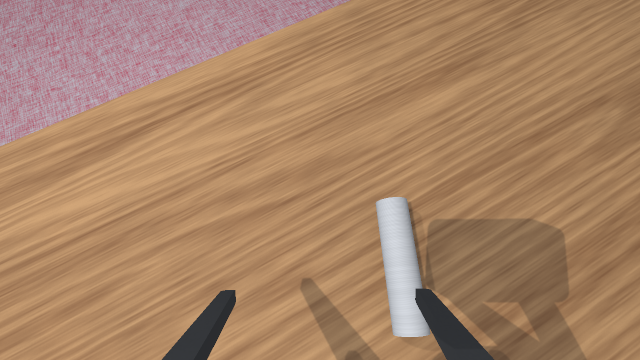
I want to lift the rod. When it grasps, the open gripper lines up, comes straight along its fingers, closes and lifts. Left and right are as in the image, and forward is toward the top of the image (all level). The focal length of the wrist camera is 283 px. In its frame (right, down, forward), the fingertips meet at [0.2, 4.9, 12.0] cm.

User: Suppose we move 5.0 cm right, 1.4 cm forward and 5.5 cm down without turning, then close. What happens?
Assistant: It's held firmly, and lifts cleanly.
